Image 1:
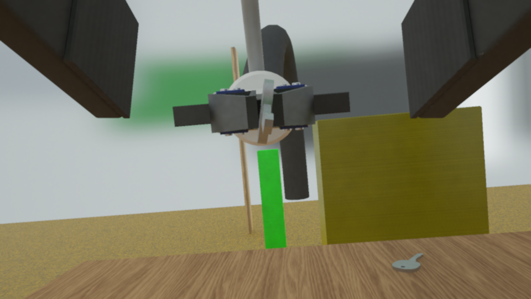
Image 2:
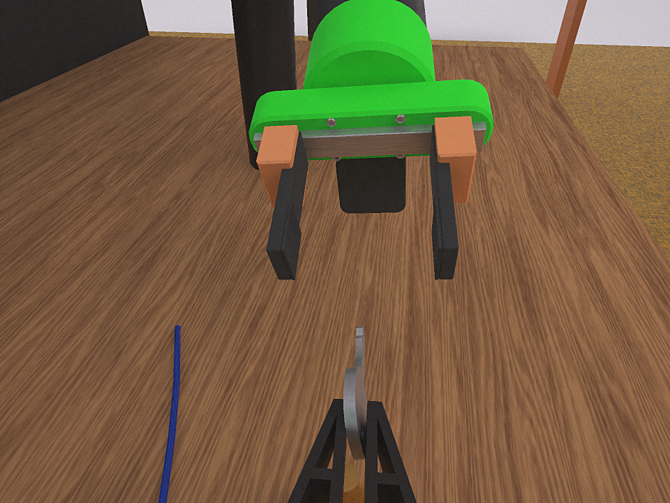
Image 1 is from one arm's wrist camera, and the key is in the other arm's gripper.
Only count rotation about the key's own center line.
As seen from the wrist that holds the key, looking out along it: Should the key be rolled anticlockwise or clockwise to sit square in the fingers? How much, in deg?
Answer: clockwise, 12°
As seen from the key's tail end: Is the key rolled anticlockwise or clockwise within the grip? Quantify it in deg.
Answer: anticlockwise, 12°
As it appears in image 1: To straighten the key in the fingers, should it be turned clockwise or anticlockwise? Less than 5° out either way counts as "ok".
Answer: anticlockwise
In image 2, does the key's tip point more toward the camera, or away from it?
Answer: away
